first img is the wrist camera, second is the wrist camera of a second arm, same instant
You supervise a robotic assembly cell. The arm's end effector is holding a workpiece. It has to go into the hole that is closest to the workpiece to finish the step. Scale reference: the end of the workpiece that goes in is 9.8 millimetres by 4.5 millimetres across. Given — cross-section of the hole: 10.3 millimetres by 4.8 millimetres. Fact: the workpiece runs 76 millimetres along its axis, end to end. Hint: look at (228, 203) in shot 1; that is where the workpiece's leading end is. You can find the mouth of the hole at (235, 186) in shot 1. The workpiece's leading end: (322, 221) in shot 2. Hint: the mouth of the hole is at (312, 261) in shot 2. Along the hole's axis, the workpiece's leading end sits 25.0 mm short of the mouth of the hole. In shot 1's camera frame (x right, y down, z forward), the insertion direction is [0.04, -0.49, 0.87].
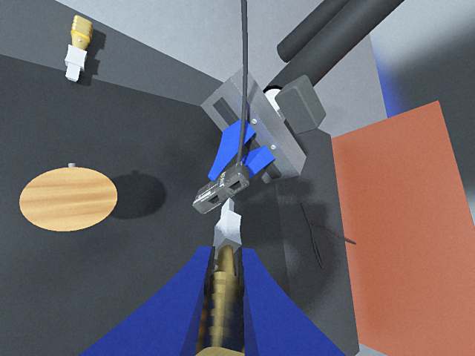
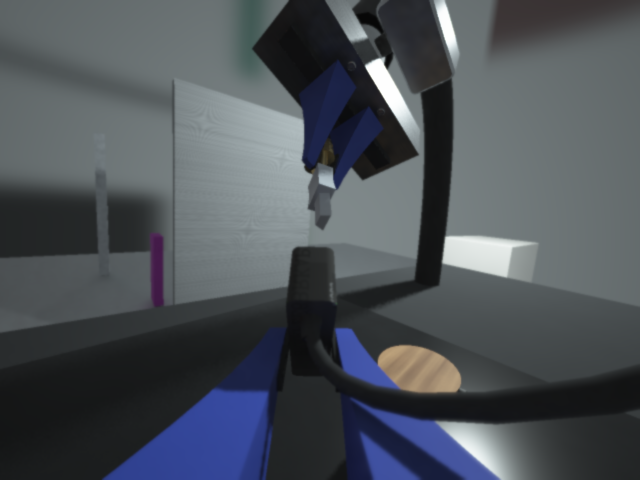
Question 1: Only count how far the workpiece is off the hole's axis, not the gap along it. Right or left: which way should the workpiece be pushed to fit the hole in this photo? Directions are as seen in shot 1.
It should be pushed to the right.
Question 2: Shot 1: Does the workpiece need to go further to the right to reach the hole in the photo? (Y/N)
Y
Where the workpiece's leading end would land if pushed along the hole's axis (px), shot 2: (323, 264)
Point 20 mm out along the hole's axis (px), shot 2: (313, 226)
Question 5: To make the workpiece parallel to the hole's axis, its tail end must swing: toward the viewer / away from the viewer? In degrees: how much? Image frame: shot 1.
0 degrees
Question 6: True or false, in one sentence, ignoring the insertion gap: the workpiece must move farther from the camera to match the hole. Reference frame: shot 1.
True, it must move farther from the camera.
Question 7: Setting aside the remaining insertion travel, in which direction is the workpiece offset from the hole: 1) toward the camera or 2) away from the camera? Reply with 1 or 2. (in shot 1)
1
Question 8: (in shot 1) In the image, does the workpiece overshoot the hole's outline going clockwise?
No.
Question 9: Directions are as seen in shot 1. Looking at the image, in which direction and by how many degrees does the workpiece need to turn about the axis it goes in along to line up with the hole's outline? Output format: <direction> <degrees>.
clockwise 19
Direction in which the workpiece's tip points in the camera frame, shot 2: [0.03, 0.69, -0.72]
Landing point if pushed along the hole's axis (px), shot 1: (231, 183)
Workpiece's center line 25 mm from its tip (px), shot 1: (226, 232)
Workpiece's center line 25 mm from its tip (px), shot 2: (320, 190)
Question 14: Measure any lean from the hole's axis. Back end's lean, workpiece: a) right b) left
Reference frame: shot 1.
a
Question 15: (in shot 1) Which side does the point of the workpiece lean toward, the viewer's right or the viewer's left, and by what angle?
The viewer's left, 2°
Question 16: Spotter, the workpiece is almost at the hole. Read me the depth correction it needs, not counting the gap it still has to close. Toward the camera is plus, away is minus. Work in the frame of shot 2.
+1.5 mm
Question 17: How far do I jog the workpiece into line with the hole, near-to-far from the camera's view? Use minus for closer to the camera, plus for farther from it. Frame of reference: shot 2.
-1.5 mm
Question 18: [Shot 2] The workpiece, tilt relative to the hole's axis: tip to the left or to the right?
Right
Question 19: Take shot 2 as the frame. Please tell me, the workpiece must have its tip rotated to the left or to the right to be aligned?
To the left.
